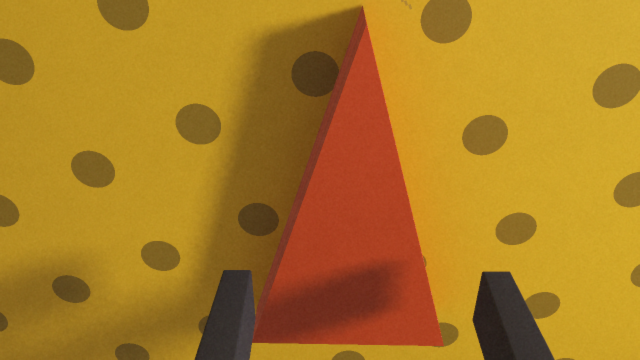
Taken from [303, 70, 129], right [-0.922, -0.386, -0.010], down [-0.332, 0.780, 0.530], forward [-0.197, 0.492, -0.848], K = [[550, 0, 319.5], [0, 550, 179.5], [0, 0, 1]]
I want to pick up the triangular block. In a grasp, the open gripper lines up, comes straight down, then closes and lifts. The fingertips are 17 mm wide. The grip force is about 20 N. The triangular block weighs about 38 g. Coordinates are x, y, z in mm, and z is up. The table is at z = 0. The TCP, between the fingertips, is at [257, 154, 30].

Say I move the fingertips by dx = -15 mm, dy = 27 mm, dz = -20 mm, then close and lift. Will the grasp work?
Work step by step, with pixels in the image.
Open fingertips: [278, 323] and [458, 324]
Their height above the table: 9 mm
Way in: a finger hits the triangular block at [276, 316].
Answer: No.

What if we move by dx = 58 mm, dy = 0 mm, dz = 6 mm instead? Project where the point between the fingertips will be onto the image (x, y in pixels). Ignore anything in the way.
[125, 238]
